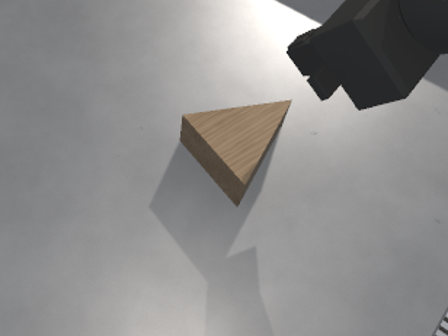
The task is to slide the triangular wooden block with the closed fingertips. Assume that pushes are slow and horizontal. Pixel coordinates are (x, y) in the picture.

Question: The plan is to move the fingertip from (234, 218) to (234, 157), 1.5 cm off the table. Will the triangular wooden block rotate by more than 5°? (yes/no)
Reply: yes
